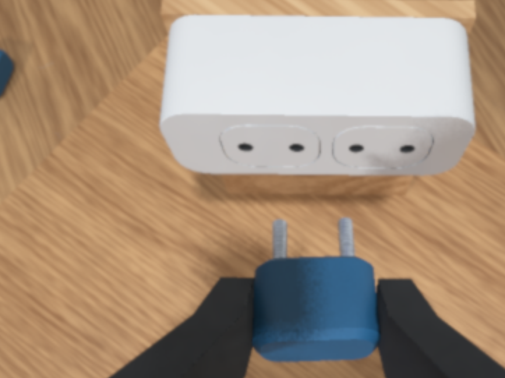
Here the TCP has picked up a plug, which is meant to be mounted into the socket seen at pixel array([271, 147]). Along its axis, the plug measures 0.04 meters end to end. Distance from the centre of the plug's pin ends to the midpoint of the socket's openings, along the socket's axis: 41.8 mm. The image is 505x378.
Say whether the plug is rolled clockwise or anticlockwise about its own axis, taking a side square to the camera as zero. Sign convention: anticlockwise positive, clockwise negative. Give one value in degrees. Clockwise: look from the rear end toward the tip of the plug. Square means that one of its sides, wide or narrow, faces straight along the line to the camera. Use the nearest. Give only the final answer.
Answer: -0.9
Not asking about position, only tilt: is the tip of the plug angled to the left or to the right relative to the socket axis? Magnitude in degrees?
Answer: Left, 1.5°
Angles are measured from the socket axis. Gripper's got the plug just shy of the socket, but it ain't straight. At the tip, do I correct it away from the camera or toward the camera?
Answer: Toward
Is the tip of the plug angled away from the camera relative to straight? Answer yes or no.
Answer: yes
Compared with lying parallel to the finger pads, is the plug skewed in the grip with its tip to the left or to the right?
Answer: Left
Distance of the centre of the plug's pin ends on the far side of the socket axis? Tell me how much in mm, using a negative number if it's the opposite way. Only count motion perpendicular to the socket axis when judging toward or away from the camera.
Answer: -30.6
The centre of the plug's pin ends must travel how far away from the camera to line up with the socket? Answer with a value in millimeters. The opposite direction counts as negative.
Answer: 30.6
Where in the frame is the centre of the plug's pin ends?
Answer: (312, 221)
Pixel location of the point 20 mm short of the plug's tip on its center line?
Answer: (314, 280)
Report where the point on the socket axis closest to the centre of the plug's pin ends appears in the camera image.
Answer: (267, 254)
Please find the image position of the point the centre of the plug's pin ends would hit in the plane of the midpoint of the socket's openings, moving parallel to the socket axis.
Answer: (313, 98)
